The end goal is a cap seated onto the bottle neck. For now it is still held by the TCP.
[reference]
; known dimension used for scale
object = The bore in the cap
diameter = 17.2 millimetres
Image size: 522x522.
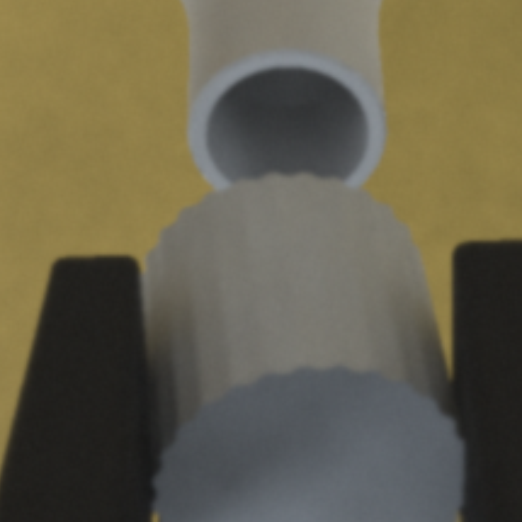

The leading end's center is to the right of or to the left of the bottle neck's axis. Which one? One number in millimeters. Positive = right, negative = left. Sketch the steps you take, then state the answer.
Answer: Leading end at (281, 290), bottle neck at (287, 135)
Gap along the axis ≈ 20.4 mm
Pushed straight on, it lands at (276, 133)
Its miss has a component of 10.4 px left
Scale that way ≈ 12.46 px/mm
Offset = 10.4 / 12.46 = 0.8 mm
So: -0.8

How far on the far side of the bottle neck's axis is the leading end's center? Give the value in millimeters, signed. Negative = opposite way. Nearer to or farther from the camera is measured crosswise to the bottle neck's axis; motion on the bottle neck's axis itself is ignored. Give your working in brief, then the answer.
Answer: Leading end at (281, 290), bottle neck at (287, 135)
Gap along the axis ≈ 20.4 mm
Pushed straight on, it lands at (276, 133)
Its miss has a component of 1.8 px to the near side
Scale that way ≈ 10.3 px/mm
Offset = 1.8 / 10.3 = 0.2 mm
So: -0.2

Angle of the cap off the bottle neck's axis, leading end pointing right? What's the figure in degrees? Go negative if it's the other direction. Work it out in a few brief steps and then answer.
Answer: Leading end at (281, 290)
20 mm back along its center line: (309, 474)
If it were straight, that would be at (286, 476)
The difference has a component of 23.0 px right
At about 15.06 px/mm, that's 23.0 / 15.06 = 1.5 mm
Its rear end leans asin(1.5 / 20) = 4° that way, so its leading end points left
So: -4

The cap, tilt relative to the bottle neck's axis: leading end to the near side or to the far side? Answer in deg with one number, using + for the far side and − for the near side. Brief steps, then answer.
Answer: If it were straight, the cap would be seen about 38° from end-on
It's seen about 38° from end-on
Its rear end leans 38 - 38 = 0°
So: 0

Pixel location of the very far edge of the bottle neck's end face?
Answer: (289, 215)

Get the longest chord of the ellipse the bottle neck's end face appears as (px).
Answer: 199 px

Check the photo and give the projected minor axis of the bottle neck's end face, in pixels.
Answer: 164 px

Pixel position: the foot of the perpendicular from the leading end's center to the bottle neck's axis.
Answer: (292, 292)
